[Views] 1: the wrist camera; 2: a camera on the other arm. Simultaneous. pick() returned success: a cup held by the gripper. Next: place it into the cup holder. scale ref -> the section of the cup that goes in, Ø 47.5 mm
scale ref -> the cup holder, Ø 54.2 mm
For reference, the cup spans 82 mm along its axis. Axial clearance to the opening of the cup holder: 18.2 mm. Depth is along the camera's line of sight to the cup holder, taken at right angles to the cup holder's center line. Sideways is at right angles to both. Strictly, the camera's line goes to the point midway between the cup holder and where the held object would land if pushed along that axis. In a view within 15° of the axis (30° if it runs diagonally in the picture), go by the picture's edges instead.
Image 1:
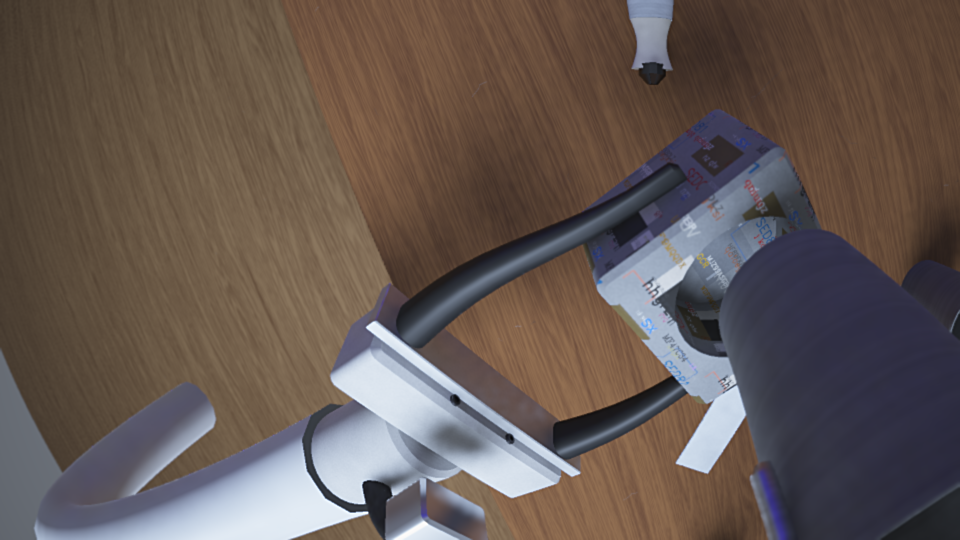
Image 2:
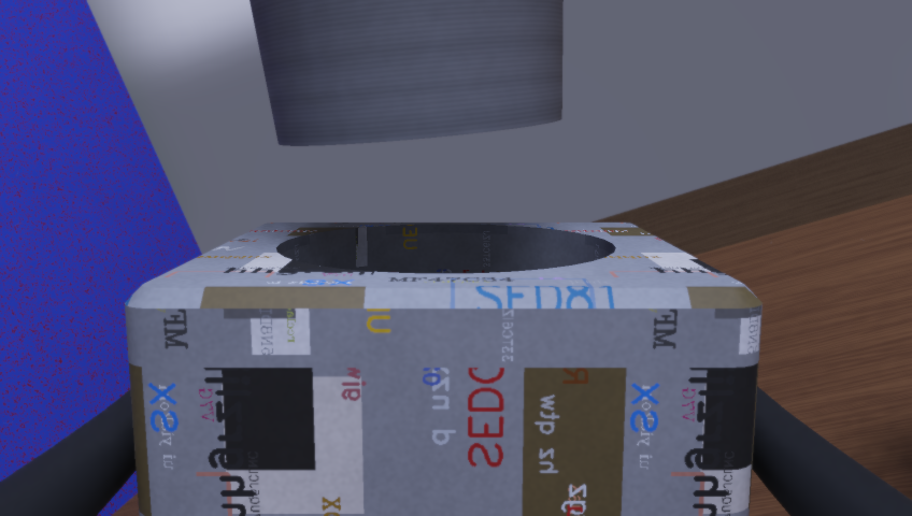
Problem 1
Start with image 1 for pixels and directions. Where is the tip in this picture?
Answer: [794, 304]
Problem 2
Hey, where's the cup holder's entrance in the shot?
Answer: [752, 293]
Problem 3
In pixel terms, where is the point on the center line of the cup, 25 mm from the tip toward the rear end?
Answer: [831, 360]
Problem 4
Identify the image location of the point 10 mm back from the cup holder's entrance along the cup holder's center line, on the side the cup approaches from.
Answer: [765, 311]
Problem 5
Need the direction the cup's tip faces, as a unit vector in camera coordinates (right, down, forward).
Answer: [0.11, -0.50, 0.86]
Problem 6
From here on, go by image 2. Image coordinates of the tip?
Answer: [420, 130]
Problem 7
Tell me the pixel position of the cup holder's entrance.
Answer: [446, 243]
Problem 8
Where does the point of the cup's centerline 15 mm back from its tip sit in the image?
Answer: [412, 38]
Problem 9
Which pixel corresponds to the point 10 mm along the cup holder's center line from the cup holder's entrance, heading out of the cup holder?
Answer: [446, 182]
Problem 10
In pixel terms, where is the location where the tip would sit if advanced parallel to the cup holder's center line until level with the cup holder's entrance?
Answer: [421, 237]
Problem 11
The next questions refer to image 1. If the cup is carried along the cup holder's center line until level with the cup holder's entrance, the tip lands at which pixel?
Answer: [766, 270]
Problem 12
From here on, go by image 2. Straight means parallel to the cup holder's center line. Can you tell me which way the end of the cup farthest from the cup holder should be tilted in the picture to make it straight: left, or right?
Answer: Right
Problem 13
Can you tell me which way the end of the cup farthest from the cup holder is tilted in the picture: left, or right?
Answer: Left
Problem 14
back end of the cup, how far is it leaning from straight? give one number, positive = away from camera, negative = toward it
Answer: -3°
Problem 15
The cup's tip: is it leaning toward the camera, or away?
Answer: away
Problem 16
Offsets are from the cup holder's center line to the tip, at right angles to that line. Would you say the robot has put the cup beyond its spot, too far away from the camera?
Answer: Yes
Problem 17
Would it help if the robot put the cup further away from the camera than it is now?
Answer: No
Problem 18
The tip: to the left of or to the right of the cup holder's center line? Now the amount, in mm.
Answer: left, 4 mm
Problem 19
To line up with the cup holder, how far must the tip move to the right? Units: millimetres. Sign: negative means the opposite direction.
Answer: 4
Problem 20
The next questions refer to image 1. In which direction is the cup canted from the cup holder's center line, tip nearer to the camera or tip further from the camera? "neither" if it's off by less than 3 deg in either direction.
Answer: further
